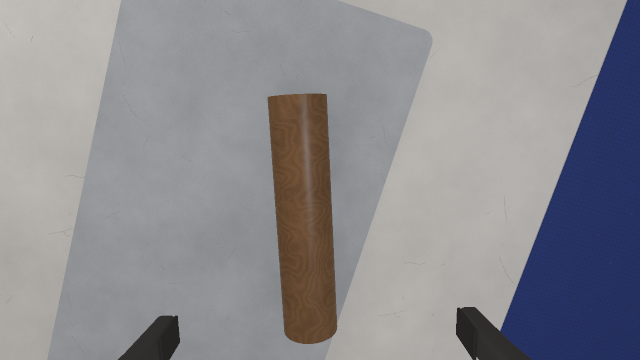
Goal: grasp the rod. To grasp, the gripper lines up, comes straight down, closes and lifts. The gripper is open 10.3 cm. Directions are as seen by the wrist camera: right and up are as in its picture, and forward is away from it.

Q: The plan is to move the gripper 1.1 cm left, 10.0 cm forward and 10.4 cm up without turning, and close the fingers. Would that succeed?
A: Yes

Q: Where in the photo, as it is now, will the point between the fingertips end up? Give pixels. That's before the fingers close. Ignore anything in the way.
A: (302, 102)

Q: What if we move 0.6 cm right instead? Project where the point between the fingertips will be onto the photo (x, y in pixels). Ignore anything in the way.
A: (334, 324)

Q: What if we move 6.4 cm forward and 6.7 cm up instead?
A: (318, 155)

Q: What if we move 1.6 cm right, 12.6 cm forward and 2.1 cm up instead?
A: (341, 225)
